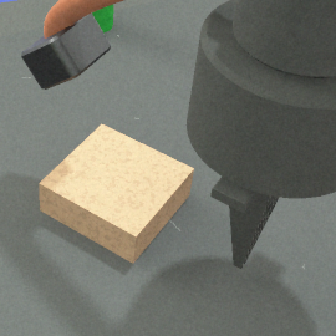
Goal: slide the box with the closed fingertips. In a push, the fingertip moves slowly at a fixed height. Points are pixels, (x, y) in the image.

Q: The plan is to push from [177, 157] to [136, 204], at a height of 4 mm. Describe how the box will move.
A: It slides, and turns clockwise by about 20° (seen from above).
